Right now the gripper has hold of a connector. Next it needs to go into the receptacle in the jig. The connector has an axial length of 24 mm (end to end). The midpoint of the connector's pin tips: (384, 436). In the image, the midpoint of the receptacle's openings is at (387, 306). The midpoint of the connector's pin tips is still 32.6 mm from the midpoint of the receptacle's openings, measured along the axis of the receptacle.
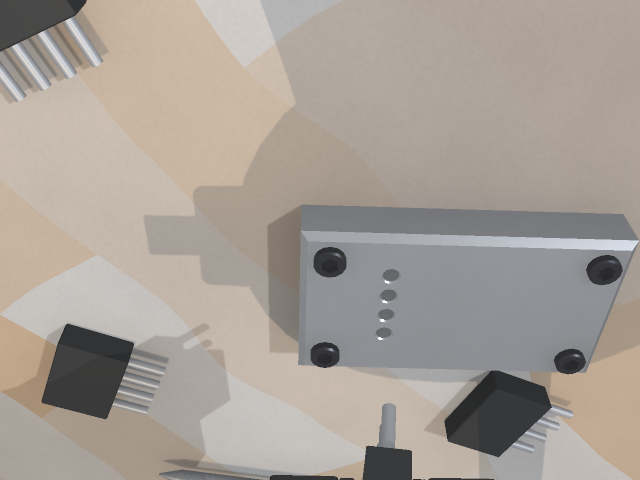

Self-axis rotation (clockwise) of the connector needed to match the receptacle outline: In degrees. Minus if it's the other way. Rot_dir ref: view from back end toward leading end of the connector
1
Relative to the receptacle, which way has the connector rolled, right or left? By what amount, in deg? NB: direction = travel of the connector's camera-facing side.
Left, 1°
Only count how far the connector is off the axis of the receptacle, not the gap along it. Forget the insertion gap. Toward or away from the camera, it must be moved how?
Away from the camera
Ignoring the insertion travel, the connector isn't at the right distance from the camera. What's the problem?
It's too close to the camera.
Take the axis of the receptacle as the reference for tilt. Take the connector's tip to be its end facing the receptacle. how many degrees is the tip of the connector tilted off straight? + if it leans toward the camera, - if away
+3°
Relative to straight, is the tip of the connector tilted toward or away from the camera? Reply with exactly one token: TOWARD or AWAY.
TOWARD
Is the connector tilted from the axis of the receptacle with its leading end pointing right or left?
Right
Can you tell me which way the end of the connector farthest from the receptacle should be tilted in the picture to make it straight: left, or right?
Right
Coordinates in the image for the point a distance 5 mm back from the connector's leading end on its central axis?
(383, 465)
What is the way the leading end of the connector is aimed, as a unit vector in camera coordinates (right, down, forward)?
[0.11, -0.66, 0.75]
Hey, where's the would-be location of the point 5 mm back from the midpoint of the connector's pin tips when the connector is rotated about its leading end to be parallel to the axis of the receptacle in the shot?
(387, 464)
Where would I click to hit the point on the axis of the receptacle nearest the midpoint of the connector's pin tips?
(402, 449)
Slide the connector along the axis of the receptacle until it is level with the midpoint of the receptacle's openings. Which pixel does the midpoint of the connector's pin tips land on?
(372, 293)
